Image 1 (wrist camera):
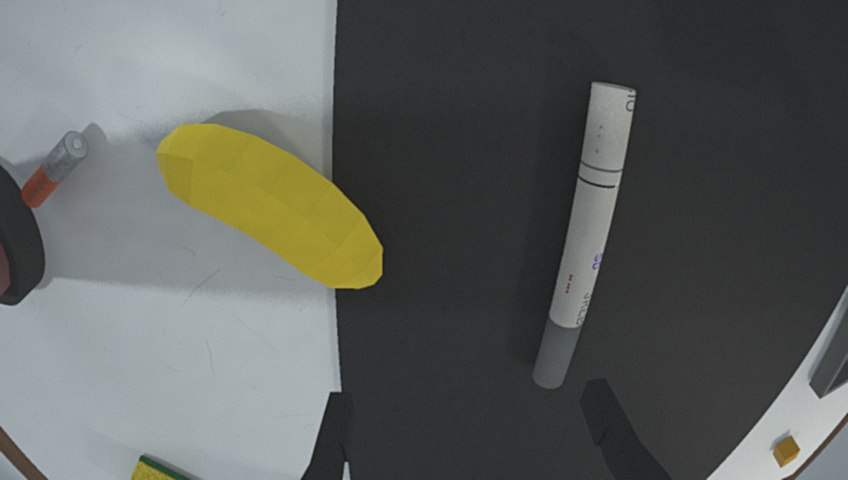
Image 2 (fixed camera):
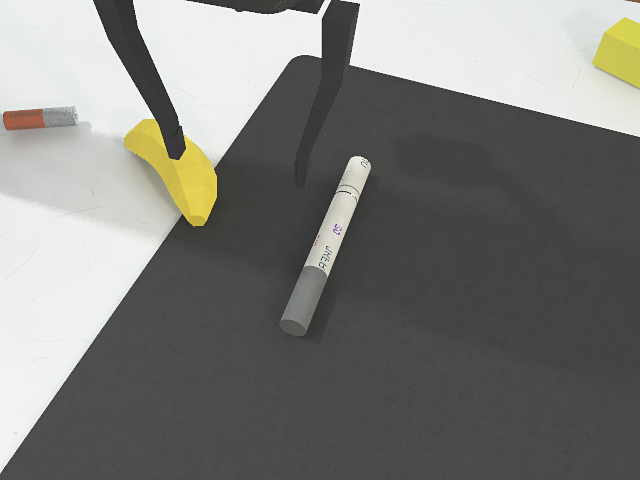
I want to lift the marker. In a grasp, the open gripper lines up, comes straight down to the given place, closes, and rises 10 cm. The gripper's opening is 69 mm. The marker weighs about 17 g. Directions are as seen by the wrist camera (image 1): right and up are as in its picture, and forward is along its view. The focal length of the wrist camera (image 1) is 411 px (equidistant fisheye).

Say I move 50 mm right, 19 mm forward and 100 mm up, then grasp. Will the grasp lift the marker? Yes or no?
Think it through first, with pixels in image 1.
Open fingertips: [511, 85] and [678, 101]
Their height above the table: 4 mm
Way in: clear.
The fingers overlap it by 13 mm from their tips.
Width at the pads: 15 mm
Once gripped, the pads press on it head-on.
Weight: about 17 g
Center of mass: [581, 259], 68 mm horizontally from the middle of where it's gripped
The pads can hold that.
Answer: Yes

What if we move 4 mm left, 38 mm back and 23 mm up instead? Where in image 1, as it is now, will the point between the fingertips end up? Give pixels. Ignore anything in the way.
[476, 365]

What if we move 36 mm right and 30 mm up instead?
[595, 297]

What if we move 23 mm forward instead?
[464, 376]

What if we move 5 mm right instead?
[489, 400]

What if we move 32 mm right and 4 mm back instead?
[580, 398]

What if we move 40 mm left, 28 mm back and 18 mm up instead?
[303, 371]

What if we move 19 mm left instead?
[406, 401]
